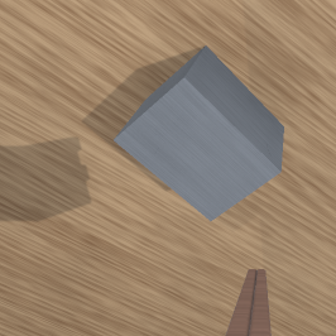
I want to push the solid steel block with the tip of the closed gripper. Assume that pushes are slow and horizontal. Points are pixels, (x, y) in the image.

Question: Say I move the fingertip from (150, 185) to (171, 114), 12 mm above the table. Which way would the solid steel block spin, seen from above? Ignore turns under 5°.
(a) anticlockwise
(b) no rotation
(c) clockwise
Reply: c
